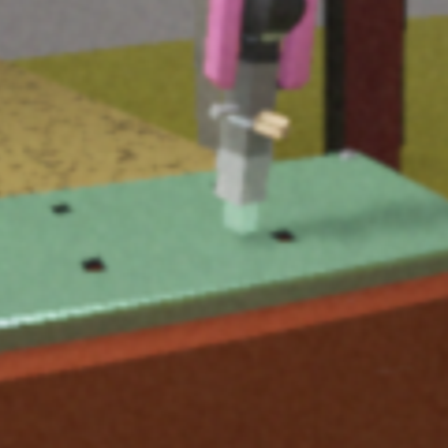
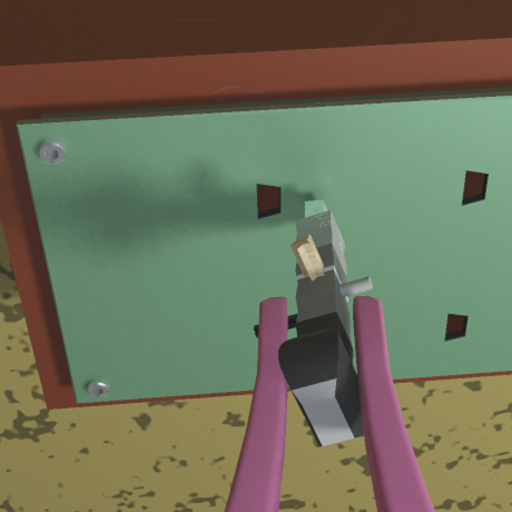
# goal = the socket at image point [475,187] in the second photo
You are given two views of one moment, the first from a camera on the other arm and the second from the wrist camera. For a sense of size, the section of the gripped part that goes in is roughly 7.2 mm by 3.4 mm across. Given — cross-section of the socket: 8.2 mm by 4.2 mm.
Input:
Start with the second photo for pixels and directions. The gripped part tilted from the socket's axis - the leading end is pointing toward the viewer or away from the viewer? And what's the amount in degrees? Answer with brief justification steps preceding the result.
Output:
Leading end at x=319, y=212
50 mm back along its center line: x=327, y=400
If it were straight, that would be at x=357, y=414
The difference has a component of 19.9 px toward the viewer
At about 4.41 px/mm, that's 19.9 / 4.41 = 4.5 mm
Its back end leans asin(4.5 / 50) = 5° that way, so its leading end points away from the viewer
=> Away, 5°
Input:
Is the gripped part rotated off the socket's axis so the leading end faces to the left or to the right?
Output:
Right
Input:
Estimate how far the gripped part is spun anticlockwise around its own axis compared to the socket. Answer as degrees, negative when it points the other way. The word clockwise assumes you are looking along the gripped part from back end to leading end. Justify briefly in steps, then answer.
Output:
Across its leading end, its midline runs from x=310, y=215 to x=327, y=210
Matched to the socket, that would run from x=310, y=212 to x=328, y=212
So it's rolled about 19° anticlockwise
=> 19
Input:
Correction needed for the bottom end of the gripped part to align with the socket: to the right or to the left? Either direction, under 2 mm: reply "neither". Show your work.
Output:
Leading end at x=319, y=212, socket at x=475, y=187
Gap along the axis ≈ 2.8 mm
Pushed straight in, it lands at x=317, y=203
Its miss has a component of 155.7 px to the left
Scale that way ≈ 5.17 px/mm
Offset = 155.7 / 5.17 = 30.1 mm
=> Right
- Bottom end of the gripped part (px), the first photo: x=237, y=227
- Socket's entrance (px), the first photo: x=93, y=265
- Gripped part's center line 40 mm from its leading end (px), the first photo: x=255, y=35
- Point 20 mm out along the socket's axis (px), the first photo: x=85, y=167
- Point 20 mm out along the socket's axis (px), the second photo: x=502, y=253
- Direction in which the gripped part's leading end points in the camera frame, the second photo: [0.01, -0.57, 0.82]
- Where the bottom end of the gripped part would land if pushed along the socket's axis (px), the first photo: x=238, y=240
